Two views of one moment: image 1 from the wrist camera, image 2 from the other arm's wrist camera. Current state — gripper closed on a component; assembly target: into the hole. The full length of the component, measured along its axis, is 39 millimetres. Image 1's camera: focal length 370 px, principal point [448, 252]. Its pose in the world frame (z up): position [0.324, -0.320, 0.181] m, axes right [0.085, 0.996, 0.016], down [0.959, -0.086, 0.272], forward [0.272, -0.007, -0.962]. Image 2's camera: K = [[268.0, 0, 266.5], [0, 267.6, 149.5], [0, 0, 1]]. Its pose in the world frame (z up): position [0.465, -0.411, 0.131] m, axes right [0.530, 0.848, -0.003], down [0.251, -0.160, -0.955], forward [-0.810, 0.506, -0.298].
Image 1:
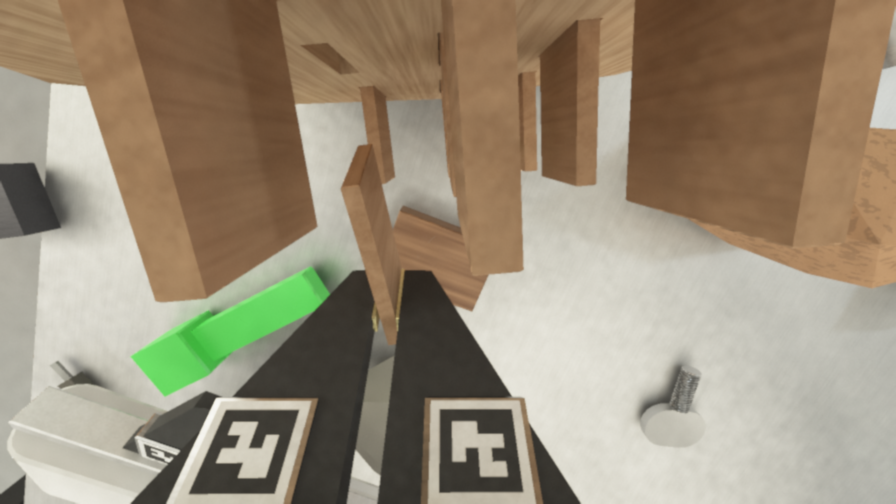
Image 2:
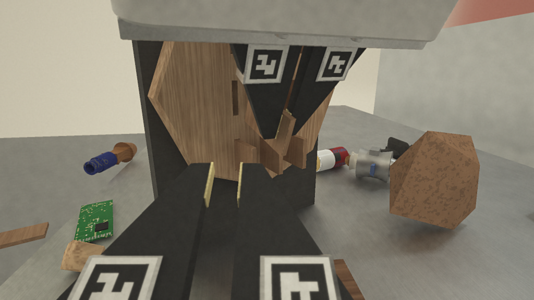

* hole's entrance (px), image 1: [335, 61]
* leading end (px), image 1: [358, 162]
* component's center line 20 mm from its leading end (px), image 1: [381, 249]
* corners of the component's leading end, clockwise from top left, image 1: [357, 145], [372, 143], [359, 185], [339, 187]
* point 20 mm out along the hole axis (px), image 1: [353, 179]
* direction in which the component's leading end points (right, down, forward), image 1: [-0.11, -0.81, -0.57]
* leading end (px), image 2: [249, 104]
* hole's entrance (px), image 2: [235, 98]
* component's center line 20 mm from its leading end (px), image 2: [267, 120]
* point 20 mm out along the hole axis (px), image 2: [250, 101]
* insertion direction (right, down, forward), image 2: [-0.53, -0.25, 0.81]
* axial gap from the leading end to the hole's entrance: 17.1 mm
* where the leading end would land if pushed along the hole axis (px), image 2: [236, 101]
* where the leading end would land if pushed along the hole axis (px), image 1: [343, 63]

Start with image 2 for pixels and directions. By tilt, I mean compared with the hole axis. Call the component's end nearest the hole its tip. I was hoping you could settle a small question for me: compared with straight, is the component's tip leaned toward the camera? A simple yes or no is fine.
Yes

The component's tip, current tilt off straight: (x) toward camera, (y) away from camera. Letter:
x

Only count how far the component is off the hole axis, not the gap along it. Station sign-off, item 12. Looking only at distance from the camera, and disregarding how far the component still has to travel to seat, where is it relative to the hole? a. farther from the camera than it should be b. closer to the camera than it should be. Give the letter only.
a

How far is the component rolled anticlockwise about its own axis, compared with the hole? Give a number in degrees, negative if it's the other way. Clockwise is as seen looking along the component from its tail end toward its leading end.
-1

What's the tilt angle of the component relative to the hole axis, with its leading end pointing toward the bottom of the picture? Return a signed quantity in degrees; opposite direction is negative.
-18

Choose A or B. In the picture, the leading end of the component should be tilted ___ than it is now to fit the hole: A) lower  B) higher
A

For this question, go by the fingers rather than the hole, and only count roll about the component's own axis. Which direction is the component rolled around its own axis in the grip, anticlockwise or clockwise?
clockwise

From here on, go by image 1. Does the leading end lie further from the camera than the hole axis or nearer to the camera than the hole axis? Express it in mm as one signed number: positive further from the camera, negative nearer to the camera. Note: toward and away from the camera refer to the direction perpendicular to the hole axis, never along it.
1.8

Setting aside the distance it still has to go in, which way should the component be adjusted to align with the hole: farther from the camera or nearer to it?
Nearer
